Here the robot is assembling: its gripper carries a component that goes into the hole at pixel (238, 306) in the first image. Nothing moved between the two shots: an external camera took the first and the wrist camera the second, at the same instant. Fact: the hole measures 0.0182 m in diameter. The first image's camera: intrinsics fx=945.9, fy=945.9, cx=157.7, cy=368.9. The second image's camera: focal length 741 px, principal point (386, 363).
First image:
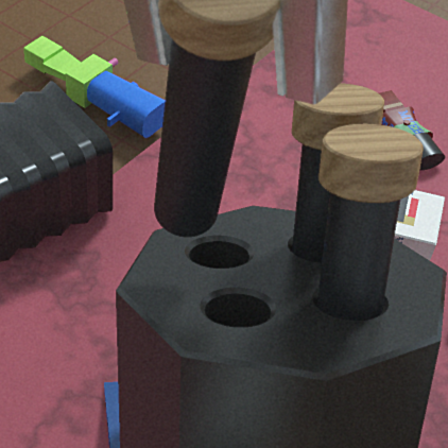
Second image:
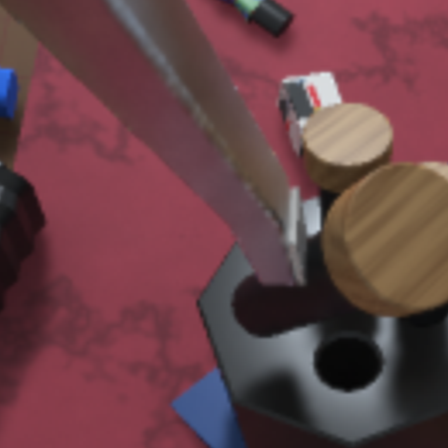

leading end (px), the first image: (186, 208)
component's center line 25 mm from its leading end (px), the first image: (194, 158)
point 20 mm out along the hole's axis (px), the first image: (241, 241)
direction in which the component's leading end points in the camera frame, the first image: [-0.06, 0.34, 0.94]
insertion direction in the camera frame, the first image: [0.00, 0.81, 0.58]
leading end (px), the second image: (264, 305)
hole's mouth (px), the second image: (348, 360)
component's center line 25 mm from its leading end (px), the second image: (292, 292)
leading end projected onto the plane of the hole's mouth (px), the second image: (271, 343)
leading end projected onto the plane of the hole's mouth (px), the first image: (184, 272)

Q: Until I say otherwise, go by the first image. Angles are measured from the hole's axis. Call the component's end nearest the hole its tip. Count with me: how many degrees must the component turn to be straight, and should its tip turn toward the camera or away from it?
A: 34 degrees, toward the camera.

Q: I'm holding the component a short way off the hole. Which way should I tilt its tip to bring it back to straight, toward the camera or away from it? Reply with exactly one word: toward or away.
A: toward

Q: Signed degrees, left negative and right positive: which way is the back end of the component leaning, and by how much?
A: +5°

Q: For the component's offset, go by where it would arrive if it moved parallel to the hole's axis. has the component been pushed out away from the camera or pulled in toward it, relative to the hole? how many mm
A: pushed out away from the camera, 17.7 mm

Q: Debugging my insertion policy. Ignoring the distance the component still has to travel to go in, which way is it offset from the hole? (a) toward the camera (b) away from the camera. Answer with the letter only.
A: b

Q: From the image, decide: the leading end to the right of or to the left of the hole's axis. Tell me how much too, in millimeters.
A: 15.3 mm left

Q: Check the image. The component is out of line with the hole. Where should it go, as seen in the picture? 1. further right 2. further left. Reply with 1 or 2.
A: 1

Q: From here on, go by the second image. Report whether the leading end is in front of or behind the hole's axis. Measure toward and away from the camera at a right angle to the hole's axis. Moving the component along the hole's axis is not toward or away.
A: behind

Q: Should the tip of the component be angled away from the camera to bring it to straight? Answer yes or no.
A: no

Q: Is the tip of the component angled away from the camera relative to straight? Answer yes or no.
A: yes
